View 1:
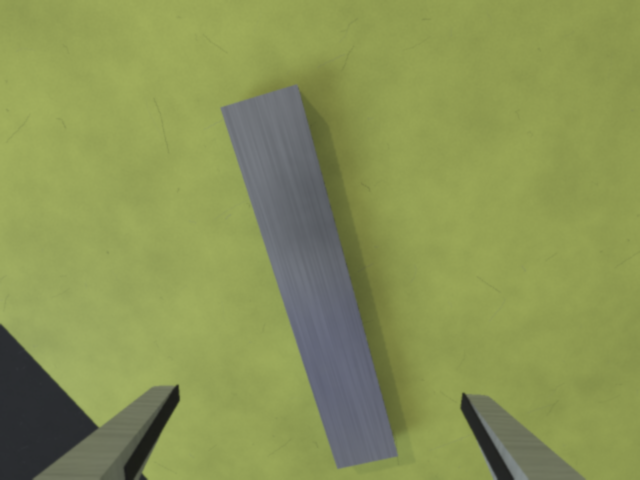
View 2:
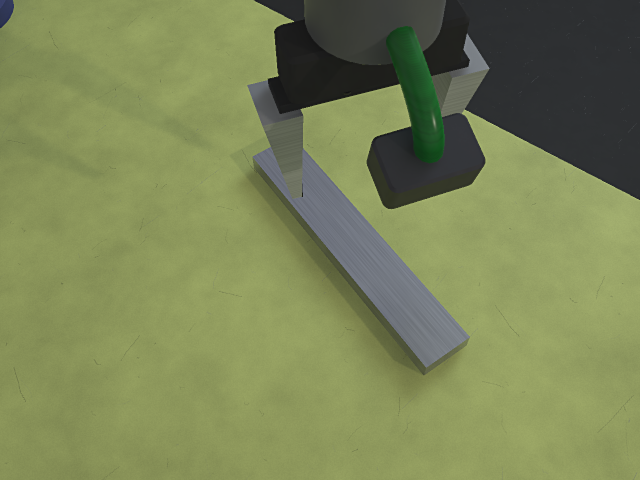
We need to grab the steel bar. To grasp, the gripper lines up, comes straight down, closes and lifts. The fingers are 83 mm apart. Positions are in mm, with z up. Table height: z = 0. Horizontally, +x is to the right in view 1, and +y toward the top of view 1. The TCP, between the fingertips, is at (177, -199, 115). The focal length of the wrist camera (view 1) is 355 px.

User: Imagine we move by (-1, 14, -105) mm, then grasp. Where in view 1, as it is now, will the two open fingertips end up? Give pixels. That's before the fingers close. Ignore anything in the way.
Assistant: (249, 249) and (394, 253)

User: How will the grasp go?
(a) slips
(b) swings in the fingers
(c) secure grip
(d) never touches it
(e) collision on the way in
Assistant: b

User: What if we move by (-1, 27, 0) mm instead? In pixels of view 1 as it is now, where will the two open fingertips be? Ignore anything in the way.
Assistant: (168, 306) and (468, 314)

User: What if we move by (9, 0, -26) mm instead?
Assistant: (232, 346) and (460, 352)

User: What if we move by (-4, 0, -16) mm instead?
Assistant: (187, 361) and (432, 368)
